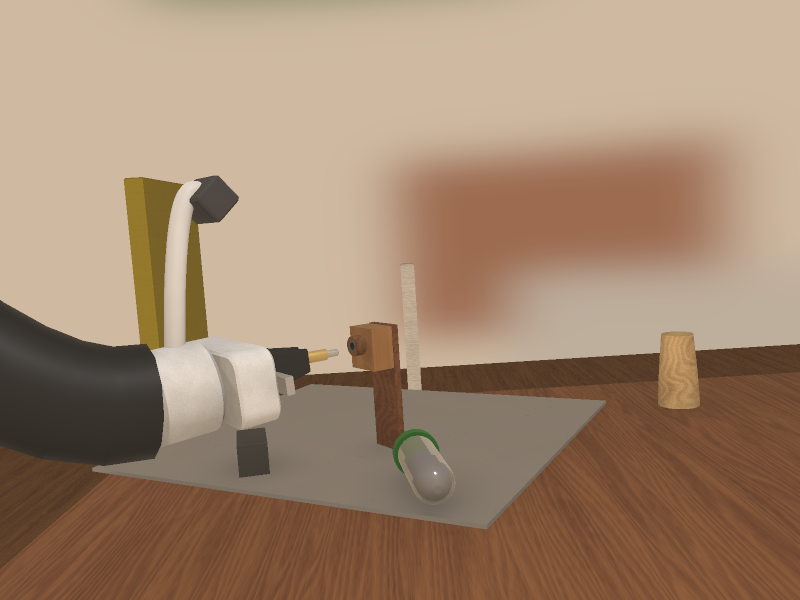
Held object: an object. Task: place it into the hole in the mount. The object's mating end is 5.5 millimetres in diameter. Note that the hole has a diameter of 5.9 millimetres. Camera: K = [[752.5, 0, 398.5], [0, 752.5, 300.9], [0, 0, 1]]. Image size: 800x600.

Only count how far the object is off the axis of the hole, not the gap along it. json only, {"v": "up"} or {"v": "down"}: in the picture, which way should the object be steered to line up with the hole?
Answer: {"v": "up"}
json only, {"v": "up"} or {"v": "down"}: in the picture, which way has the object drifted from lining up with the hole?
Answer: {"v": "down"}
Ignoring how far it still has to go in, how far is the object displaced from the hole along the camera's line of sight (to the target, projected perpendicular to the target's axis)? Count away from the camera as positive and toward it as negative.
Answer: +10.6 mm
